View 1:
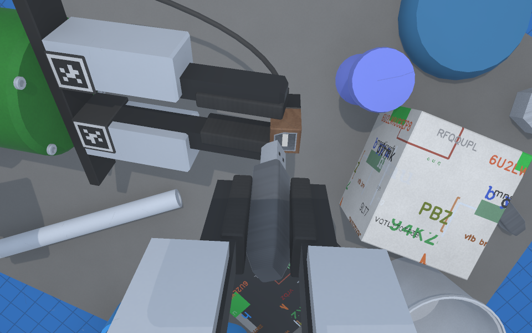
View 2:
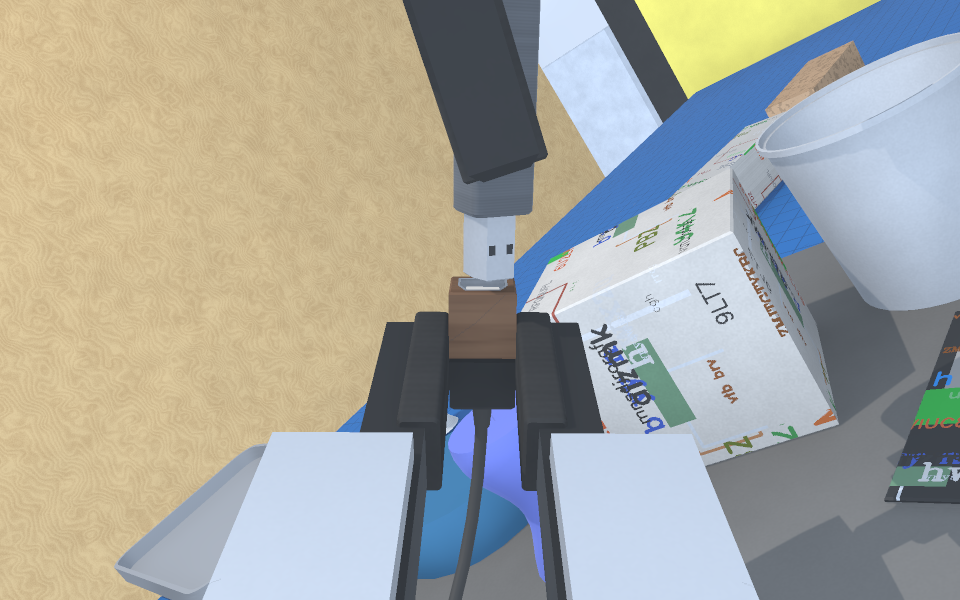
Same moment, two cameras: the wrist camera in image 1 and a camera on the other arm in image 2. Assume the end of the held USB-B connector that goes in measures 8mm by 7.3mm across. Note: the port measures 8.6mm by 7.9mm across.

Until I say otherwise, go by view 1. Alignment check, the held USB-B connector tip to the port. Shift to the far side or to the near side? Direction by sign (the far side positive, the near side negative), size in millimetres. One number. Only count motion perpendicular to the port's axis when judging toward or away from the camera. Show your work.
View 1: tip at (273, 149), port at (285, 141)
View 2: tip at (491, 275), port at (482, 284)
Let g be the gap along the axis, d the offset away from view 1's camera, and s the offset to the right in view 1
s ≈ -4.6 mm
In view 1 it looks 2.9 mm out along the axis: 0.66 g + 0.75 d + 0.02 s = 2.9
In view 2 it looks 1.6 mm out along the axis: 0.96 g + 0.01 d + 0.27 s = 1.6
Solving: g = 2.9 mm, d = 1.4 mm
=> -1.4
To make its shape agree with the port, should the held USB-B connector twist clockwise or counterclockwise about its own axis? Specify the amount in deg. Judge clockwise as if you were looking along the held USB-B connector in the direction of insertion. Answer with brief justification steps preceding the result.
Across its tip, its midline runs from (264, 151) to (281, 146)
Matched to the port, that would run from (263, 148) to (282, 149)
So it's rolled about 26° counterclockwise
=> 26° clockwise
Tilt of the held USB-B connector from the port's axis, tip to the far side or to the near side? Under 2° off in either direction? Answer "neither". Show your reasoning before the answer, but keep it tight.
If it were straight, the held USB-B connector would be seen about 43° from end-on
It's seen about 43° from end-on
Its rear end leans 43 - 43 = 0°
=> neither
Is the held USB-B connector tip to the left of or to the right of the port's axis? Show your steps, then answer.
Tip at (273, 149), port at (285, 141)
Gap along the axis ≈ 2.9 mm
Pushed straight in, it lands at (273, 144)
Its miss has a component of 11.8 px left
Scale that way ≈ 2.55 px/mm
Offset = 11.8 / 2.55 = 4.6 mm
=> left
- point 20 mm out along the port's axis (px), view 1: (284, 179)
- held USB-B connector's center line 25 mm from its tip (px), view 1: (270, 199)
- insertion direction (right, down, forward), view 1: [0.03, -0.71, 0.71]
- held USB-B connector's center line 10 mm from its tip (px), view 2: (492, 222)
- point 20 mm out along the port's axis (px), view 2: (483, 180)
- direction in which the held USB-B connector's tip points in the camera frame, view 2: [-0.02, 0.95, 0.30]
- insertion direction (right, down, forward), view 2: [0.00, 0.96, 0.29]
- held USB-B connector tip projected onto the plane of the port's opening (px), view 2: (490, 290)
